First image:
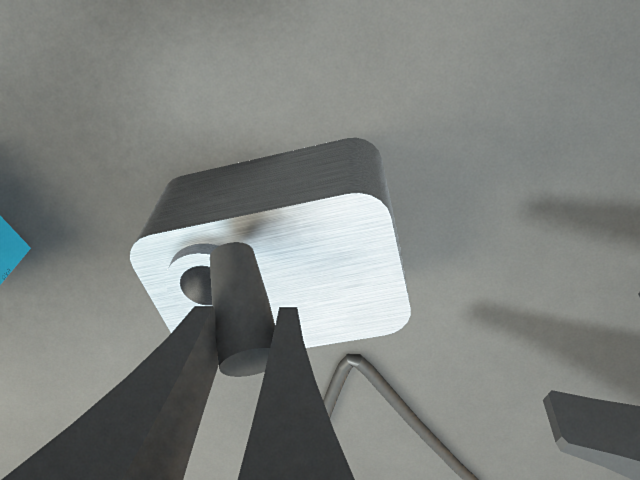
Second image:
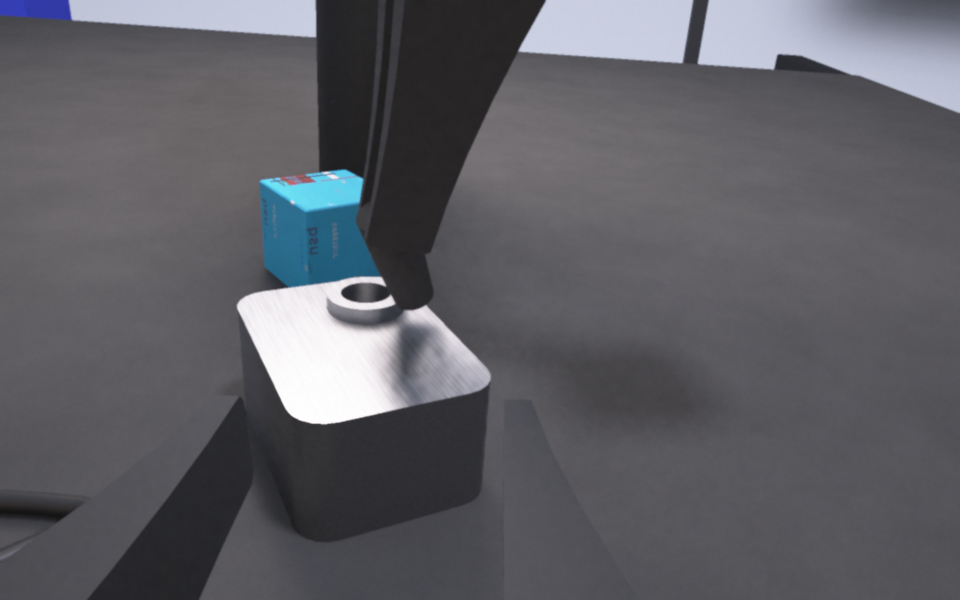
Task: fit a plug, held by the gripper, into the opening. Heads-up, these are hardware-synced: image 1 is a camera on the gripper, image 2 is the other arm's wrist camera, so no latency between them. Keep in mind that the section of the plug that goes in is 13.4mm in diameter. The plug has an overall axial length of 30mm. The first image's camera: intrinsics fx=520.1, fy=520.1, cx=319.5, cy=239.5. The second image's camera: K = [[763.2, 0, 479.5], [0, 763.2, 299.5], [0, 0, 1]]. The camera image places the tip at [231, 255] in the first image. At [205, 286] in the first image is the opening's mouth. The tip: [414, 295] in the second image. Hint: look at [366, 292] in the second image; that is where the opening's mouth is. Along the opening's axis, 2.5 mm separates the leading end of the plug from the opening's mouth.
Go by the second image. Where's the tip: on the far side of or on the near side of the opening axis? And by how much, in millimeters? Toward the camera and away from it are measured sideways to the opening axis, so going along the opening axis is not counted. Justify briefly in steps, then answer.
The second image: tip at [414, 295], opening at [366, 292]
The first image: tip at [231, 255], opening at [205, 286]
Let g be the gap along the axis, d the offset away from the second image's camera, and s the offset to the right in the second image
s ≈ 13.4 mm
In the second image it looks -0.9 mm out along the axis: 0.91 g + 0.42 d - 0.01 s = -0.9
In the first image it looks 3.8 mm across the axis (right is positive): -0.97 d - 0.24 s = 3.8
Solving: g = 2.5 mm, d = -7.2 mm
Answer: 7.2 mm to the near side

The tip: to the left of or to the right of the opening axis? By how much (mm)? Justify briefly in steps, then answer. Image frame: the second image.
Tip at [414, 295], opening at [366, 292]
Gap along the axis ≈ 2.5 mm
Pushed straight in, it lands at [413, 304]
Its miss has a component of 48.1 px right
Scale that way ≈ 3.58 px/mm
Offset = 48.1 / 3.58 = 13.4 mm
Answer: 13.4 mm right

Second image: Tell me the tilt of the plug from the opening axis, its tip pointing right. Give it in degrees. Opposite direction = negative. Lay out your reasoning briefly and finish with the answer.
Tip at [414, 295]
10 mm back along its center line: [404, 269]
If it were straight, that would be at [415, 262]
The difference has a component of 10.9 px left
At about 3.73 px/mm, that's 10.9 / 3.73 = 2.9 mm
Its rear end leans asin(2.9 / 10) = 17° that way, so its tip points right
Answer: 17

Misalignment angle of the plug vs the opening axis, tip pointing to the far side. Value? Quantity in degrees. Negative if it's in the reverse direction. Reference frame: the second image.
19
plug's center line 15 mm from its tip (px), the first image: [241, 306]
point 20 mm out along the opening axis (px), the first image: [188, 339]
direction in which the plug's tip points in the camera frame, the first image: [-0.24, -0.79, 0.56]
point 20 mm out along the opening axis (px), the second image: [365, 226]
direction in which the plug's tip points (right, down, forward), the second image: [0.20, 0.70, 0.69]
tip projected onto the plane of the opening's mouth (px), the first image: [233, 249]
